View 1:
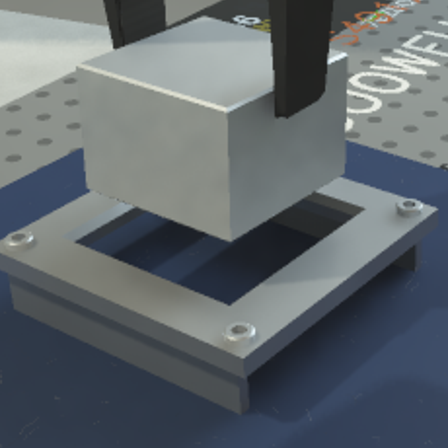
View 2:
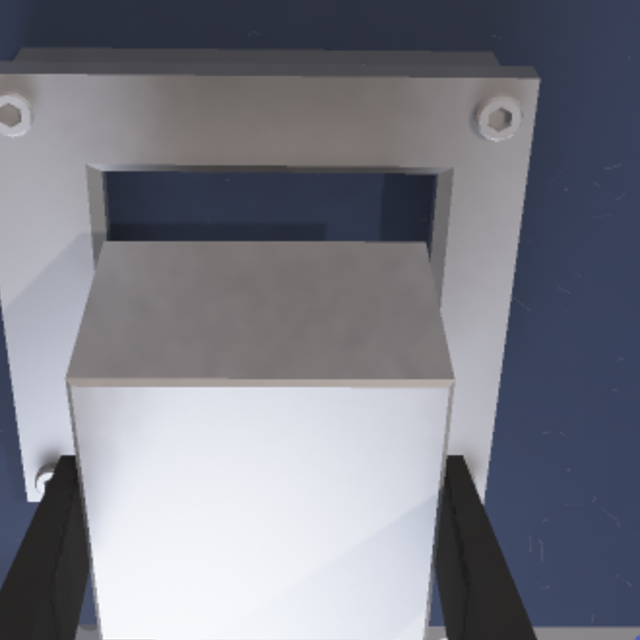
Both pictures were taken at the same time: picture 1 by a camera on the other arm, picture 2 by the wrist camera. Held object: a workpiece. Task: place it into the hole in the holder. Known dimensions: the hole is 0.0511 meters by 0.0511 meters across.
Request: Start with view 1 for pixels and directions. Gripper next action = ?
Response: It's lined up and straight, so push it straight in.
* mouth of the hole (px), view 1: [216, 222]
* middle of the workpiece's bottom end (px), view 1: [218, 182]
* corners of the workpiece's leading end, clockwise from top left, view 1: [91, 190], [208, 133], [341, 175], [230, 242]
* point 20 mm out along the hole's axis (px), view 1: [211, 152]
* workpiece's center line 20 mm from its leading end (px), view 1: [216, 108]
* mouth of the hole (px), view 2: [269, 322]
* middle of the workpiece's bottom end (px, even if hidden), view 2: [265, 367]
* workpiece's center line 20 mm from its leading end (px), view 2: [263, 455]
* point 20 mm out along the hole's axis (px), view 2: [267, 395]
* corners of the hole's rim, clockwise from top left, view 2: [99, 176], [439, 179], [415, 448], [121, 446]
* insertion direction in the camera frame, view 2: [0.00, -0.49, 0.87]
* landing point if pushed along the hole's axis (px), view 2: [266, 329]
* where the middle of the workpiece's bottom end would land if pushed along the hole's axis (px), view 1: [220, 220]
